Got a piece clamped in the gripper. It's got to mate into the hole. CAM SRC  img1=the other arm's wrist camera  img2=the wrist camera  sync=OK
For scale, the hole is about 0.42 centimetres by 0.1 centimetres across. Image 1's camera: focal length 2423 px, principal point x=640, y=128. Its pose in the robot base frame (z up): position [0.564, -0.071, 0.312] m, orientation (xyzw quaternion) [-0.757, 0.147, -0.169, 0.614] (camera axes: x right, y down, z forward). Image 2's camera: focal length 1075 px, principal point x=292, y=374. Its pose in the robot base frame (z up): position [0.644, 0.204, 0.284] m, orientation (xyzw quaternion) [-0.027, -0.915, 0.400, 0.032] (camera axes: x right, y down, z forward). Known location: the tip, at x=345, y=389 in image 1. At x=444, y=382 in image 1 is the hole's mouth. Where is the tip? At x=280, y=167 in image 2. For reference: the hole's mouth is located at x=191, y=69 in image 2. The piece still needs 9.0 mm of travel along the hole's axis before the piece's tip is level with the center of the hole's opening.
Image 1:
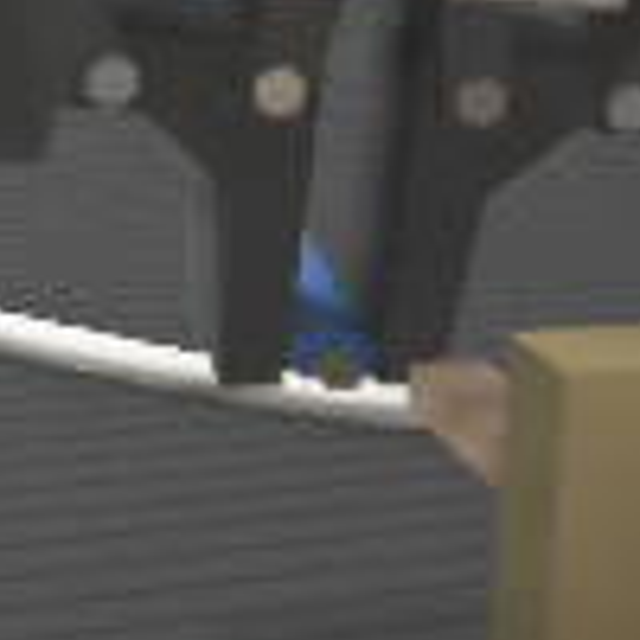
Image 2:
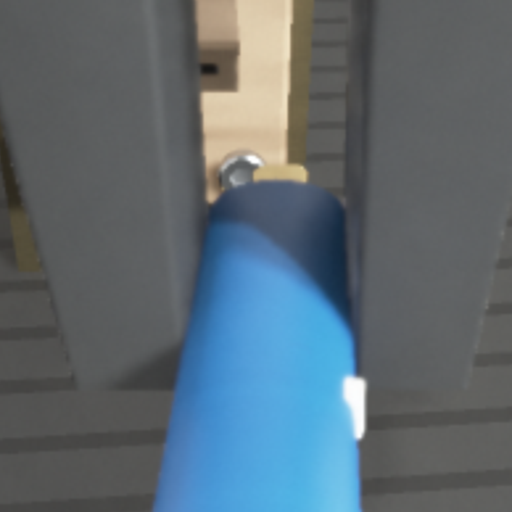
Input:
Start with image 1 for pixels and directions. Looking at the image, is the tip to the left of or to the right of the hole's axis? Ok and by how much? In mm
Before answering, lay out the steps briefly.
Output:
Tip at x=345, y=389, hole at x=444, y=382
Gap along the axis ≈ 9.0 mm
Pushed straight in, it lands at x=377, y=418
Its miss has a component of 68.2 px to the left
Scale that way ≈ 10.41 px/mm
Offset = 68.2 / 10.41 = 6.6 mm
Answer: 6.6 mm left
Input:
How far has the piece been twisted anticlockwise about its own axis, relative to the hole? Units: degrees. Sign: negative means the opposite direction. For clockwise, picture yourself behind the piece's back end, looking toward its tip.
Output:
2
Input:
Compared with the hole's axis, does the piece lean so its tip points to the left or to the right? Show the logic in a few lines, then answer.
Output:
Tip at x=345, y=389
20 mm back along its center line: x=302, y=306
If it were straight, that would be at x=281, y=330
The difference has a component of 20.8 px to the right
At about 9.55 px/mm, that's 20.8 / 9.55 = 2.2 mm
Its back end leans asin(2.2 / 20) = 6° that way, so its tip points to the left
Answer: Left
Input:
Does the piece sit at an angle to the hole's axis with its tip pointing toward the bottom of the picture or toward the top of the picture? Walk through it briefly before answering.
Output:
Tip at x=345, y=389
20 mm back along its center line: x=302, y=306
If it were straight, that would be at x=281, y=330
The difference has a component of 21.6 px toward the top of the picture
At about 9.41 px/mm, that's 21.6 / 9.41 = 2.3 mm
Its back end leans asin(2.3 / 20) = 7° that way, so its tip points toward the bottom of the picture
Answer: Down
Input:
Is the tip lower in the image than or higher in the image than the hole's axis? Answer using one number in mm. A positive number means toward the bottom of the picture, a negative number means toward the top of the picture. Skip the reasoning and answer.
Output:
2.5
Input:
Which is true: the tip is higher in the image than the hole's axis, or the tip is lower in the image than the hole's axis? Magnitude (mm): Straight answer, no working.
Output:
2.5 mm lower
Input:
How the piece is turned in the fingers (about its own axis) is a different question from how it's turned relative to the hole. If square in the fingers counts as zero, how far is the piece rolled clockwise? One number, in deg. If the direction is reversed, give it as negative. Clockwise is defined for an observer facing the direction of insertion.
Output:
0
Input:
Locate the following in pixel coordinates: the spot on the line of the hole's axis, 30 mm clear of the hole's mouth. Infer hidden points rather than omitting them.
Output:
x=339, y=296
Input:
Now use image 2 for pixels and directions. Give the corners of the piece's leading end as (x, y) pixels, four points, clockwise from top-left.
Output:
x=262, y=164, x=299, y=164, x=299, y=170, x=262, y=170
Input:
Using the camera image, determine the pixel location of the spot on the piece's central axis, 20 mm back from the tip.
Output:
x=270, y=316
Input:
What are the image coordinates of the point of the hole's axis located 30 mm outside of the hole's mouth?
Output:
x=193, y=324
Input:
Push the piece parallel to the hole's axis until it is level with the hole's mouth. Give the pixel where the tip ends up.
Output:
x=273, y=105
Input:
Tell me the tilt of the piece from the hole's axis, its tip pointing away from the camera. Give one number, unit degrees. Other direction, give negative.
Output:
7
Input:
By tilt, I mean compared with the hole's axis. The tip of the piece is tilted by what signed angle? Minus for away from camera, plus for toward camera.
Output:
-7°
